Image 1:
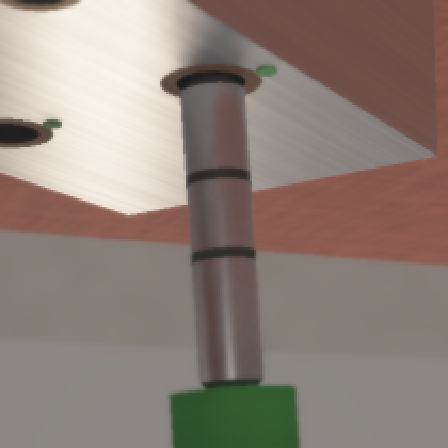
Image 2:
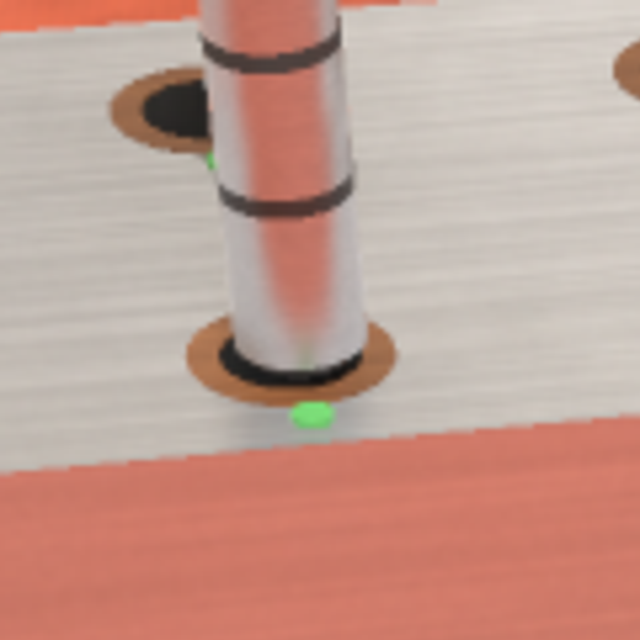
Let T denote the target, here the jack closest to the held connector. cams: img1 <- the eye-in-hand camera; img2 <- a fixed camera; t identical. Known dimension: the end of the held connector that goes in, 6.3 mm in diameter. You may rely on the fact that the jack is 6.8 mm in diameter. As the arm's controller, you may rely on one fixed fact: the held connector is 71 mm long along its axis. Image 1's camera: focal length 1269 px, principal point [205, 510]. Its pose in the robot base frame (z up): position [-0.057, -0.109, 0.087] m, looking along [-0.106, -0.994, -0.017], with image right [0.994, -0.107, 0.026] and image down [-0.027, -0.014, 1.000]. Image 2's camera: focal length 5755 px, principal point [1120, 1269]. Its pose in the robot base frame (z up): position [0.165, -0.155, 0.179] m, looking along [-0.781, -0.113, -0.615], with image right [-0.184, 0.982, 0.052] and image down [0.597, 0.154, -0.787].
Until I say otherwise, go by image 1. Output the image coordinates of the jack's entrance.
[211, 82]
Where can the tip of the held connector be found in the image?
[211, 83]
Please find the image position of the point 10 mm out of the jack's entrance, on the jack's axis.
[213, 184]
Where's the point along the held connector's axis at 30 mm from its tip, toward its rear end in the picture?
[232, 391]
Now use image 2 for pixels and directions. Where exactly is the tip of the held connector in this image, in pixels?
[303, 353]
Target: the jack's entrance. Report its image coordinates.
[291, 355]
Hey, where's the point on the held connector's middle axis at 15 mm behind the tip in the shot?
[275, 71]
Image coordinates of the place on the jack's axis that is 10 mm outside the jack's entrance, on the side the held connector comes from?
[283, 167]
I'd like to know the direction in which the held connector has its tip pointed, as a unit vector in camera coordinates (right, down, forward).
[0.00, 0.77, 0.64]
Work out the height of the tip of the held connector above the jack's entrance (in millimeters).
0.3 mm
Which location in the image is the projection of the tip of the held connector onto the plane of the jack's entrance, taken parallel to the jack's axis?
[303, 358]
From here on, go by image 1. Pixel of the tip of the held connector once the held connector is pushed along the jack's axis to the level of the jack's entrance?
[211, 80]
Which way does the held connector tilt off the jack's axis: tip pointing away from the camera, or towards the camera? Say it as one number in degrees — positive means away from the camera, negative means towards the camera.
-2
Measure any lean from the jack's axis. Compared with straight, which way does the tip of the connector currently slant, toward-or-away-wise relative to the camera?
Toward the camera
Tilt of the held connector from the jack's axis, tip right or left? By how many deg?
left, 2°
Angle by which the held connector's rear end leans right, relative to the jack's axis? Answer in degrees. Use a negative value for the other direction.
+2
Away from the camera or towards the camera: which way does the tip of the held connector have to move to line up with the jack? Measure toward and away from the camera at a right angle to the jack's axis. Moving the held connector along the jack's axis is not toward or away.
away
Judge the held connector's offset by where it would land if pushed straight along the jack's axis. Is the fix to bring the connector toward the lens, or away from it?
Away from the lens, 0.6 mm.
